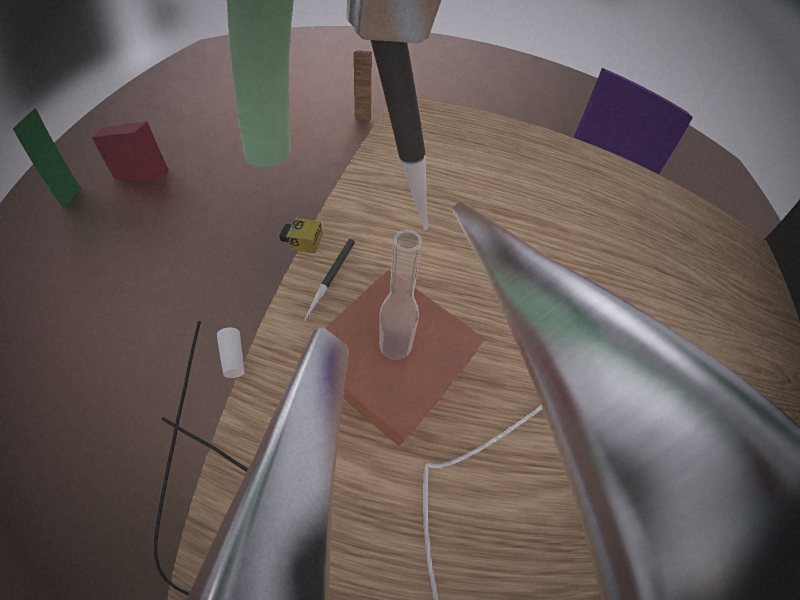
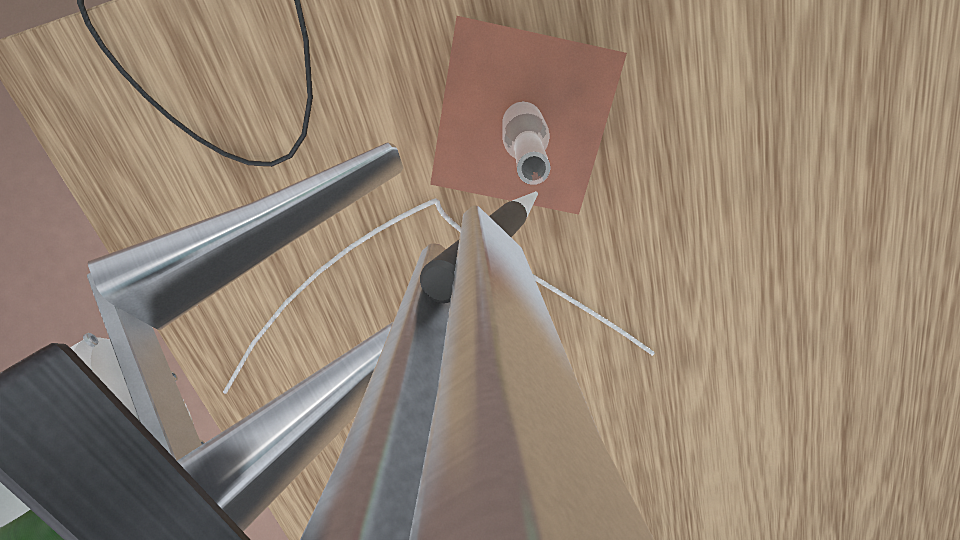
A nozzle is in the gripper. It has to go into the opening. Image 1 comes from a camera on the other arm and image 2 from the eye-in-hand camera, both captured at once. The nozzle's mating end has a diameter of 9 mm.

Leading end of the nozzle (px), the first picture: [425, 228]
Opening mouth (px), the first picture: [407, 240]
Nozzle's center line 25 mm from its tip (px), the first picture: [419, 192]
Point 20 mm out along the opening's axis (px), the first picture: [411, 210]
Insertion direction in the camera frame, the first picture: [-0.06, 0.52, 0.85]
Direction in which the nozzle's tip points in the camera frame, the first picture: [0.16, 0.39, 0.91]
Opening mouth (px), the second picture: [533, 168]
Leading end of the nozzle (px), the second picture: [535, 193]
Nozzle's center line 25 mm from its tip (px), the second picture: [524, 204]
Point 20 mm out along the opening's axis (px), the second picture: [536, 180]
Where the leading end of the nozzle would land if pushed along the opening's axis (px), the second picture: [534, 185]
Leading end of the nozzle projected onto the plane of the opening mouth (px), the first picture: [422, 246]

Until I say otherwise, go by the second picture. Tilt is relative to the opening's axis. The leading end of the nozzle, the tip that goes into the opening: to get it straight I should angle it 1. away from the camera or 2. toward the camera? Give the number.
2

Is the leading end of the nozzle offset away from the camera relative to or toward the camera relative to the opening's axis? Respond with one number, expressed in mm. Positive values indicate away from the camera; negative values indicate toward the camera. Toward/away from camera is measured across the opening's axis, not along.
8

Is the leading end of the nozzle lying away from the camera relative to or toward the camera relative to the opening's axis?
Away
